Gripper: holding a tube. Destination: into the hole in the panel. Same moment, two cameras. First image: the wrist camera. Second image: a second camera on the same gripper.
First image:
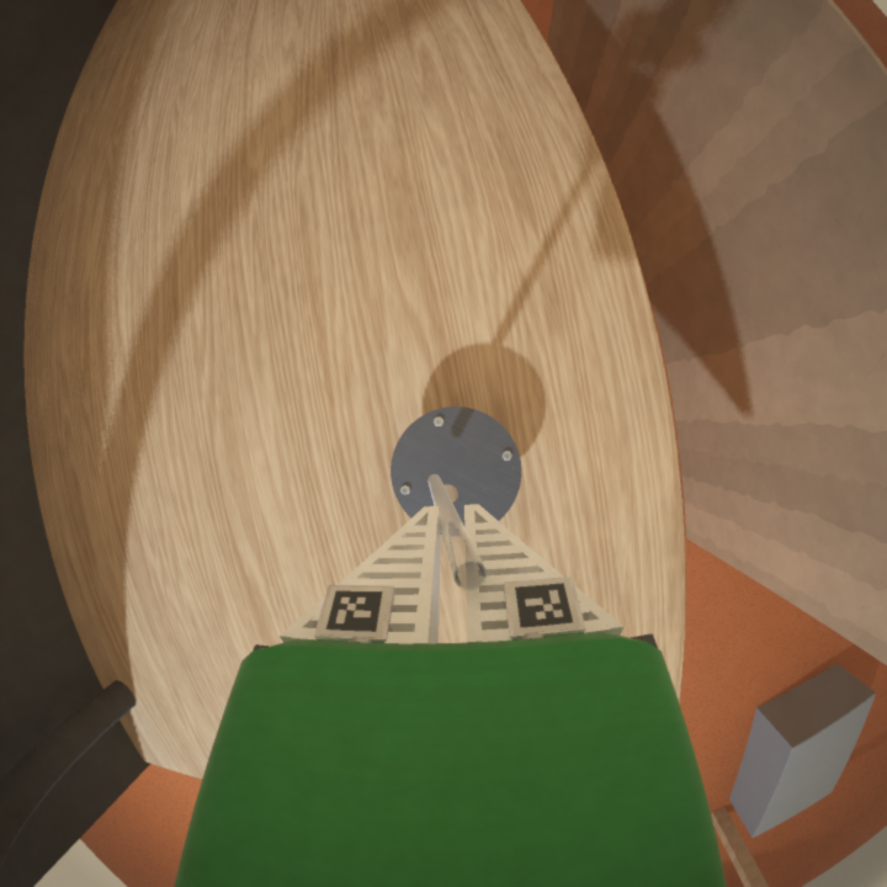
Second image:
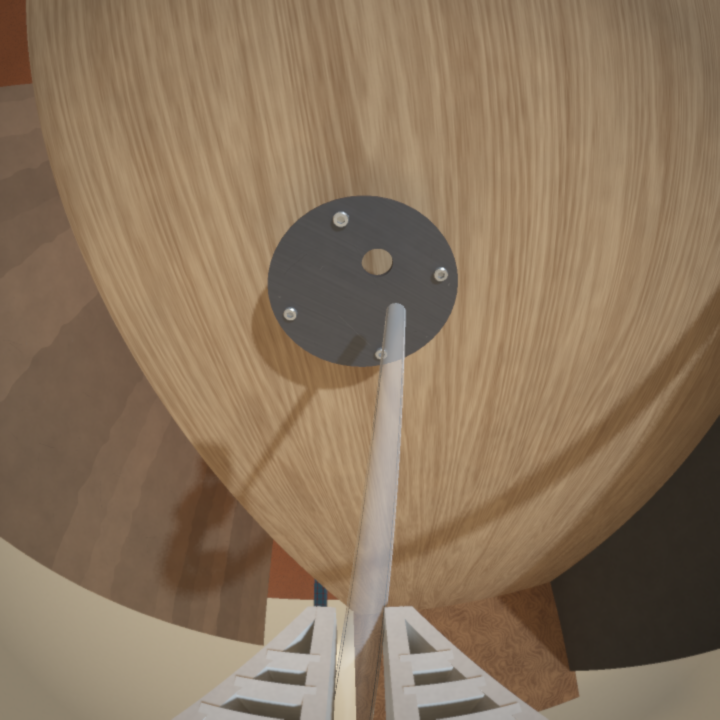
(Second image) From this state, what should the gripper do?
Tilt the tube's tail end 9° to the right, pivoting on its leading end. Shift the tube 3 mm to the left and 13 mm toward the viewer. Then push it straight in.
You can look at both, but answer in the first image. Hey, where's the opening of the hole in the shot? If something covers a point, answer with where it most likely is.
[448, 494]
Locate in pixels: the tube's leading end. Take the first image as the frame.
[434, 480]
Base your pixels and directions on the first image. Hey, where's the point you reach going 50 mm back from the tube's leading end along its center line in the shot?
[439, 494]
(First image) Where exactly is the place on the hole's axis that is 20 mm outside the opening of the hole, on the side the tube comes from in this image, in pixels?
[445, 500]
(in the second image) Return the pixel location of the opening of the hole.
[377, 263]
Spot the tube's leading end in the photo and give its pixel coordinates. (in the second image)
[396, 311]
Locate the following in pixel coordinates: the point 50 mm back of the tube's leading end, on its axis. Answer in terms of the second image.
[388, 408]
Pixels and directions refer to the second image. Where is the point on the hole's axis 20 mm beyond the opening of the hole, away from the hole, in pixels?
[381, 284]
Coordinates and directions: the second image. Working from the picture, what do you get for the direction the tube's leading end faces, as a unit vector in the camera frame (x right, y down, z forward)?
[0.12, -0.63, 0.77]
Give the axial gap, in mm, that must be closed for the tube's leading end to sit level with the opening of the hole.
19 mm
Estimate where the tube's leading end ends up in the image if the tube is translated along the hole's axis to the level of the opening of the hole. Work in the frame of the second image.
[390, 289]
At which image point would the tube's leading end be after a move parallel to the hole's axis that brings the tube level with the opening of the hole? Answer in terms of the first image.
[437, 475]
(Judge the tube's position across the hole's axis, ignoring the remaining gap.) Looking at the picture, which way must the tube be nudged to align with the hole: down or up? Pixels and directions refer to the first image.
Down
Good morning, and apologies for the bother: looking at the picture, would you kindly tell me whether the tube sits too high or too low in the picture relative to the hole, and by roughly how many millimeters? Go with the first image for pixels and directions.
Too high, by 12 mm
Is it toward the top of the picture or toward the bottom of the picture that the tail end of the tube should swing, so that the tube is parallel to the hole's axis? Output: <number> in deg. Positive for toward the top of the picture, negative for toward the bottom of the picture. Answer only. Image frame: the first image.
-1
